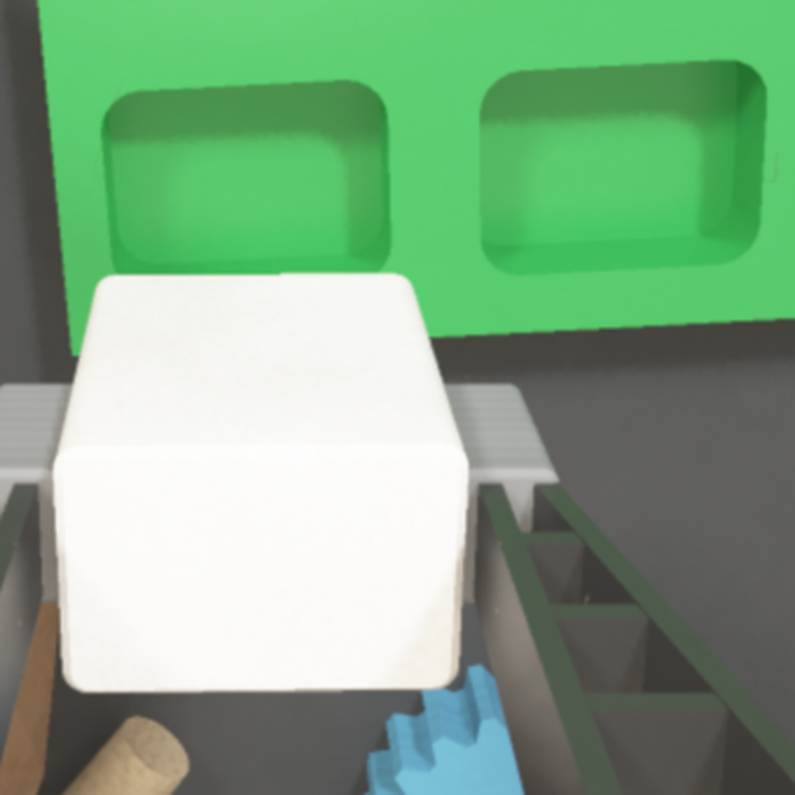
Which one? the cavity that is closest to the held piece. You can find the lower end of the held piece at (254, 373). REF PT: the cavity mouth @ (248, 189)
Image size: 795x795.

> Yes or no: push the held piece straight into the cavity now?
No. Turn the held piece 3 deg counterclockwise, as seen from its tail end. Then slide it straight in.

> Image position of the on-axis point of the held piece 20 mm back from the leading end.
(257, 464)

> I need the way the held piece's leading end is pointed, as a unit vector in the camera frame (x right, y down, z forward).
[-0.02, -0.33, 0.94]

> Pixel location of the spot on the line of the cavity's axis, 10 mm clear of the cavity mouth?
(248, 211)

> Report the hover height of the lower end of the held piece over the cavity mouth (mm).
61

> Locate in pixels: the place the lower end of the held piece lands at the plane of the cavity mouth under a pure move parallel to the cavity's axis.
(248, 197)

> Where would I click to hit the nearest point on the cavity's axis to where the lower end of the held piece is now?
(253, 363)

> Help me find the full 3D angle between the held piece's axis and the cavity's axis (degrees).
0
